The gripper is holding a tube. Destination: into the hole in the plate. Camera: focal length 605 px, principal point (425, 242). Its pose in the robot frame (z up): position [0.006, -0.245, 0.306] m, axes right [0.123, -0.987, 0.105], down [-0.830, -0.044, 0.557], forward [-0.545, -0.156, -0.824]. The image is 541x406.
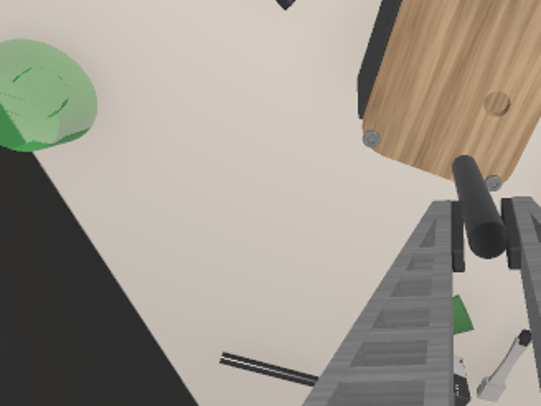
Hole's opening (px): (497, 104)
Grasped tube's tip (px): (464, 167)
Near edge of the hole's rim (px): (495, 91)
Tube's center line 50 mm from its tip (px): (478, 211)
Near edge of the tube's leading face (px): (462, 155)
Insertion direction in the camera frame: [0.04, -0.51, 0.86]
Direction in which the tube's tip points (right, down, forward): [0.00, -0.31, 0.95]
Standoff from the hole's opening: 51 mm
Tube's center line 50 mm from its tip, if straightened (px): (468, 255)
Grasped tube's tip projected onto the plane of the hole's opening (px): (461, 112)
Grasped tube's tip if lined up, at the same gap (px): (508, 158)
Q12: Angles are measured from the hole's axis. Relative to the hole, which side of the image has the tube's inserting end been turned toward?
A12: Left
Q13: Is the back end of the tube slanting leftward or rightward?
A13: It slants rightward.
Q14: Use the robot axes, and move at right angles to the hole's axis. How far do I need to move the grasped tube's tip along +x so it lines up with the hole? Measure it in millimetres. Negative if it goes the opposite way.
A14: 5
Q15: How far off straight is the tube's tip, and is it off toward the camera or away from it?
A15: 12°, away from the camera
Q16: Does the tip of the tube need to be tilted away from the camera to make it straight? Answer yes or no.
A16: no
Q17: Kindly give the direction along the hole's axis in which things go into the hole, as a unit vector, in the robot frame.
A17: [-0.04, -0.15, -0.99]
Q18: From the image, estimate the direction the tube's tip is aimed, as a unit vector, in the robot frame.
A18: [-0.26, -0.13, -0.96]
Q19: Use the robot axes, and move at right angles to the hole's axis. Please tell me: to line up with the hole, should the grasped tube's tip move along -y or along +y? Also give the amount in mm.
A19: -y, 12 mm
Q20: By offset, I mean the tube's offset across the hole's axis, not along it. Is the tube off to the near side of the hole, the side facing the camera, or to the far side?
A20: far
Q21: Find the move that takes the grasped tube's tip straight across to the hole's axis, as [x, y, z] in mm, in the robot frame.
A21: [5.0, -12.4, 1.7]
